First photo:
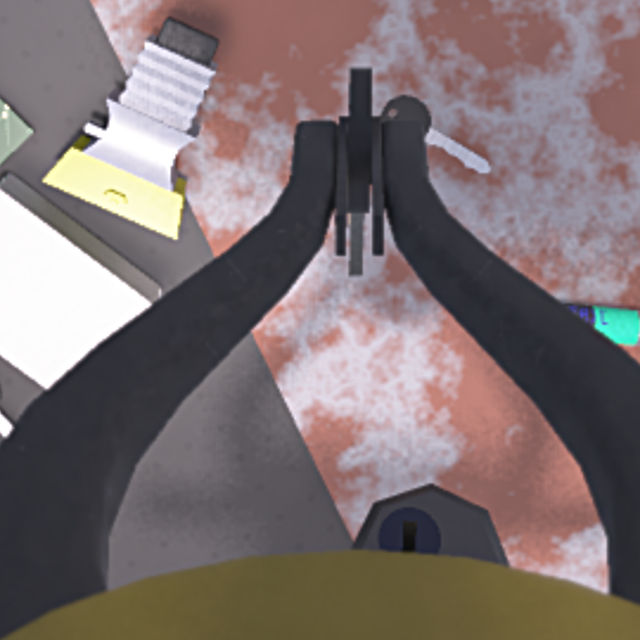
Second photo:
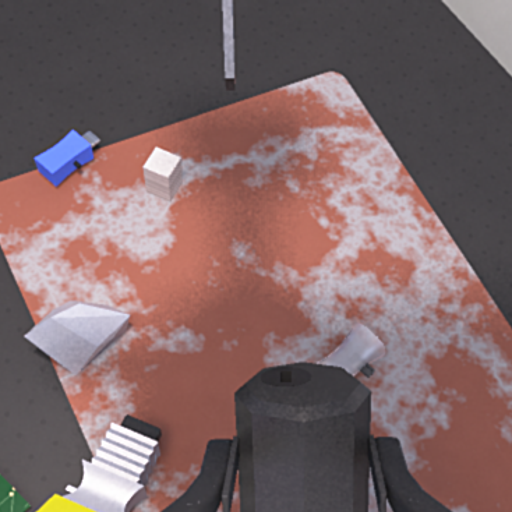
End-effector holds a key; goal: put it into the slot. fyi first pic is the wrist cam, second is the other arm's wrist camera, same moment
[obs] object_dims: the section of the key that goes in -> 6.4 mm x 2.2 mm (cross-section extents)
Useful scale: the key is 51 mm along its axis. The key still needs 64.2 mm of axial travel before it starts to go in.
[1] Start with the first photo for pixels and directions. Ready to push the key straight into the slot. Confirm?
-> No. Swing the key's back end 3° farther from the camera, pivoting on its tip. Roll it 4° clockwise, as seen from its back end. Move the key 12.0 mm right and 23.7 mm closer to the camera. Then guide it straight in.
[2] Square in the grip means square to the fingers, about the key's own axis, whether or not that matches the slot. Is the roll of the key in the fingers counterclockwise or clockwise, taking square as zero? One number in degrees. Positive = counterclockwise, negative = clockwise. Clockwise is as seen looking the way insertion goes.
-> 0
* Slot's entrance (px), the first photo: [409, 538]
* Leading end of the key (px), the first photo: [355, 266]
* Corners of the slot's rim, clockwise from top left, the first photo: [403, 520], [417, 521], [415, 557], [401, 556]
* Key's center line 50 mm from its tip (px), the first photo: [360, 103]
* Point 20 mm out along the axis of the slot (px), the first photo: [413, 502]
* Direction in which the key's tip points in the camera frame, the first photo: [-0.01, 0.57, 0.82]
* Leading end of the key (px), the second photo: [230, 90]
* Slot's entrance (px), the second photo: [286, 376]
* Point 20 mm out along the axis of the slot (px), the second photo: [284, 296]
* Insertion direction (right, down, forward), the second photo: [0.02, 0.92, 0.38]
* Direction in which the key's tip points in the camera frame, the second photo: [0.00, 0.90, 0.43]
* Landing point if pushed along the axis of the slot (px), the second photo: [241, 344]
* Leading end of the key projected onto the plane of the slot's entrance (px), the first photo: [355, 420]
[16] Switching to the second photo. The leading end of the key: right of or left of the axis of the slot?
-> Left
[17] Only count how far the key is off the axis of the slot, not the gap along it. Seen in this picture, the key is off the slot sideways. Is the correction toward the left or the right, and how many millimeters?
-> Toward the right, 11.0 mm
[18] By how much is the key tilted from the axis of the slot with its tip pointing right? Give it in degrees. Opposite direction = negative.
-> -1
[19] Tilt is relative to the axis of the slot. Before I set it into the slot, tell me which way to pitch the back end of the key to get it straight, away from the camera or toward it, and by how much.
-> Away from the camera by 3°
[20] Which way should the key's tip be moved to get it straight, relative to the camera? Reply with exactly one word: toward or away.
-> toward
